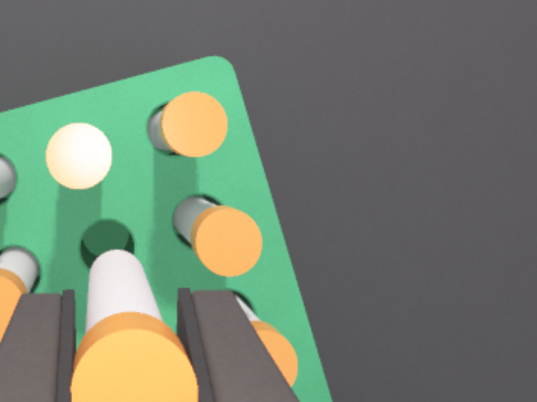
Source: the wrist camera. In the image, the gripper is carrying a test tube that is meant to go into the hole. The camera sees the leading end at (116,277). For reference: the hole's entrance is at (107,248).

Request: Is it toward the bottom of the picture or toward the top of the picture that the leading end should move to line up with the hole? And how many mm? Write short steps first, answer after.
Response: Leading end at (116,277), hole at (107,248)
Gap along the axis ≈ 42.6 mm
Pushed straight in, it lands at (112,249)
Its miss has a component of 1.6 px toward the bottom of the picture
Scale that way ≈ 3.45 px/mm
Offset = 1.6 / 3.45 = 0.5 mm
Final answer: up, 0.5 mm
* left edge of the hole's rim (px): (80,248)
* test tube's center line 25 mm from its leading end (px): (120,301)
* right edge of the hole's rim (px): (134,248)
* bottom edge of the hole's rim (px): (107,276)
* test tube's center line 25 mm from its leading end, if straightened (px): (121,302)
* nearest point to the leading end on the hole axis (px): (110,275)
